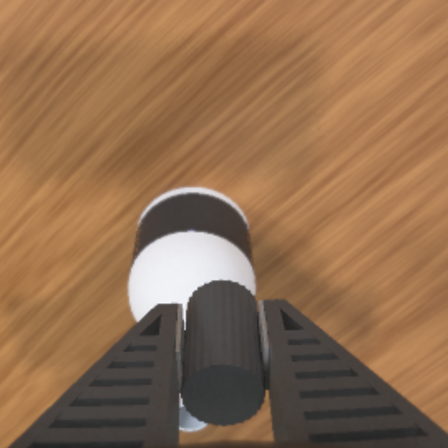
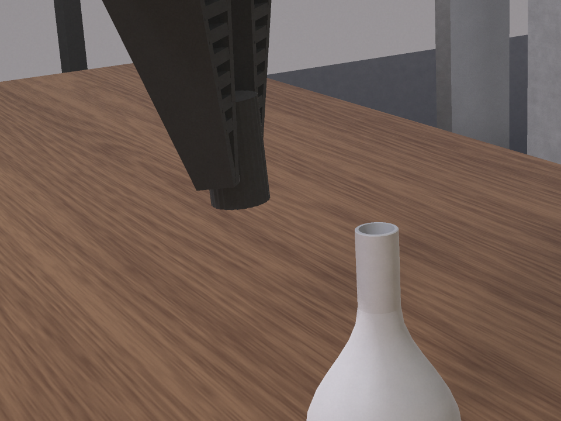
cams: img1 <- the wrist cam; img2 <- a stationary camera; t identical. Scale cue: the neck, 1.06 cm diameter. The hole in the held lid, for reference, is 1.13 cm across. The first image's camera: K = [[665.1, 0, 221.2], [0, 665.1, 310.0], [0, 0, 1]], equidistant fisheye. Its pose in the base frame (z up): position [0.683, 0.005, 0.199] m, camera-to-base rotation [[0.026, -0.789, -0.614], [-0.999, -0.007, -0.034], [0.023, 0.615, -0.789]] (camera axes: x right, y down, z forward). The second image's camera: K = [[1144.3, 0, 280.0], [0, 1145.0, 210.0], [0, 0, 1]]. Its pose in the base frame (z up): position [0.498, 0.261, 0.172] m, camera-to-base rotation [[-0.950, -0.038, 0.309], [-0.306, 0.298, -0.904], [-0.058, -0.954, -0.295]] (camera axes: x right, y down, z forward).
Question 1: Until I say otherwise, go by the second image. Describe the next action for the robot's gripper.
Swing the held lid's rear end 3° right, pivoting on its leading end. Move the held lid 33.1 mm right and 17.9 mm closer to the camera. Then guide it straight on.
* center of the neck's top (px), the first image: (189, 417)
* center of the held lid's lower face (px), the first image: (222, 309)
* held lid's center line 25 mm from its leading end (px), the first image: (223, 389)
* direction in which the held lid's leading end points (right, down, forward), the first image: [-0.01, -0.57, 0.82]
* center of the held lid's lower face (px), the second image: (240, 200)
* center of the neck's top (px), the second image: (376, 228)
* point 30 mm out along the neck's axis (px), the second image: (372, 105)
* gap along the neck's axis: 3.4 mm
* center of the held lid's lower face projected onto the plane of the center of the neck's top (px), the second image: (241, 213)
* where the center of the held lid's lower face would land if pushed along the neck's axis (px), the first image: (221, 299)
